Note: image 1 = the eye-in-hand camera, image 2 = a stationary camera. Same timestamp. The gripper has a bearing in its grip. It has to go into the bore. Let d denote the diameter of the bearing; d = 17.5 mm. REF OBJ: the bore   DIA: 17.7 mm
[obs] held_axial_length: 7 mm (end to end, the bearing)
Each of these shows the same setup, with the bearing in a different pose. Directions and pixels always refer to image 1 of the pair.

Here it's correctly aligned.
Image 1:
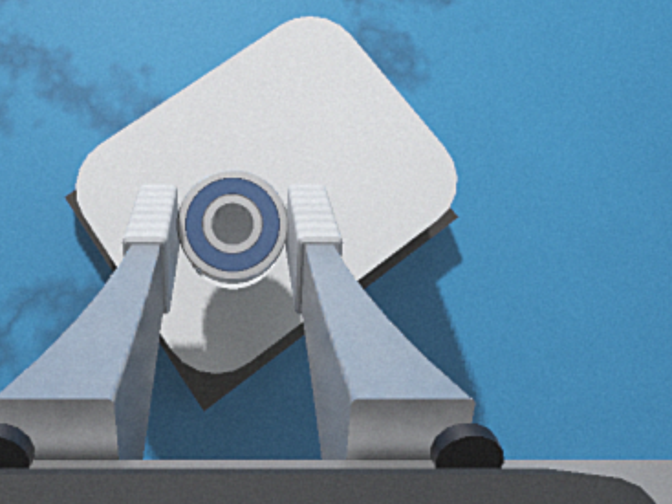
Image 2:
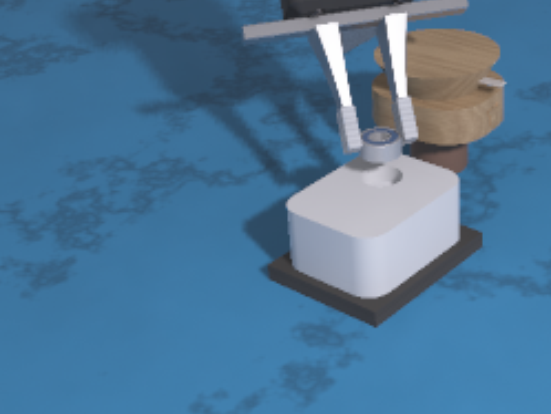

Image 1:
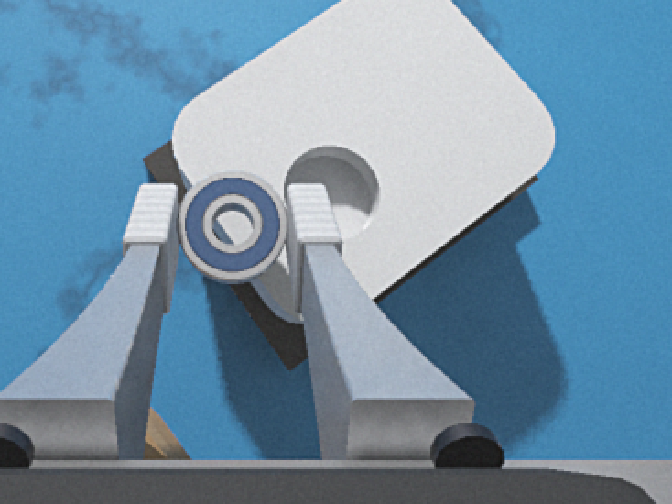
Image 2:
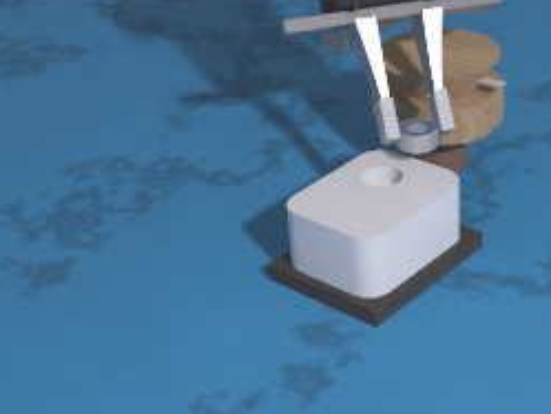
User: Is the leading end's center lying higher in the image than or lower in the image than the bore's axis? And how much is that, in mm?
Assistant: 8.2 mm lower
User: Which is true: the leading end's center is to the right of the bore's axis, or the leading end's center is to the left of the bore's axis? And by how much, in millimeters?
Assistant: 18.2 mm left
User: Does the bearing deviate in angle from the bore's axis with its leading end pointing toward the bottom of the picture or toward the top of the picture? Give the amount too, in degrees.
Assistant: 0.0°
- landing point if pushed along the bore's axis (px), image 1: (232, 236)
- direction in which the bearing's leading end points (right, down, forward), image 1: [0.00, 0.27, 0.96]

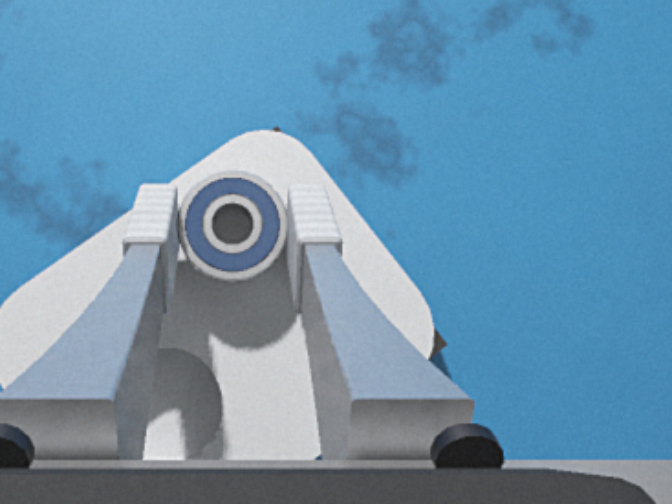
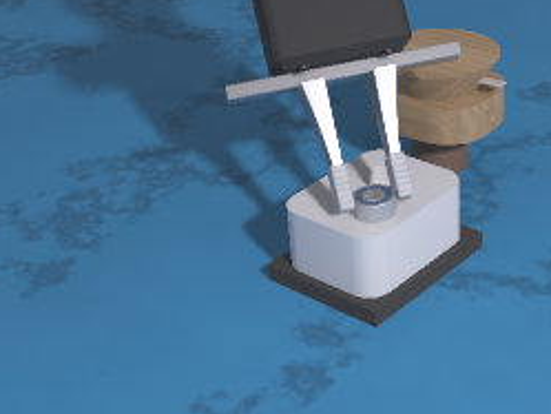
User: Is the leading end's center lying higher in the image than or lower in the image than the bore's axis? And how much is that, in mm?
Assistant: 27.5 mm higher
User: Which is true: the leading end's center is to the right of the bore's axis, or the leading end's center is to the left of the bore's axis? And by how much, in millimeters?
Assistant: 10.4 mm right
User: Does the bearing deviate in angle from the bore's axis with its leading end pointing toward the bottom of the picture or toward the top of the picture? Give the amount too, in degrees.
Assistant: 0.0°
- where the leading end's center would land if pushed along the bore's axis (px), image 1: (232, 231)
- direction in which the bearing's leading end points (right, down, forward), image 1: [0.00, 0.27, 0.96]

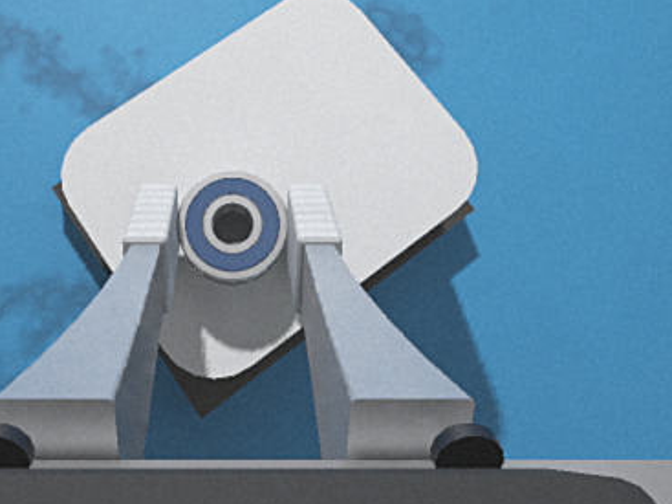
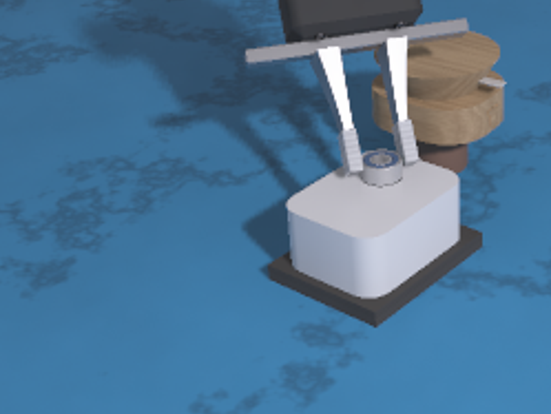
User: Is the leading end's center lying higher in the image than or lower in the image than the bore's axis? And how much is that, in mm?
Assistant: 0.0 mm
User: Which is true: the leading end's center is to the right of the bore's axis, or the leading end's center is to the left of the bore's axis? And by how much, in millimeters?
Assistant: 0.0 mm
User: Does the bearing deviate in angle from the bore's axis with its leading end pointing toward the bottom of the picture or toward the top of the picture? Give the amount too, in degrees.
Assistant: 0.2° up
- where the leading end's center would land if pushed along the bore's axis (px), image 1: (232, 231)
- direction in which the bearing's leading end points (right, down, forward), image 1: [0.00, 0.27, 0.96]
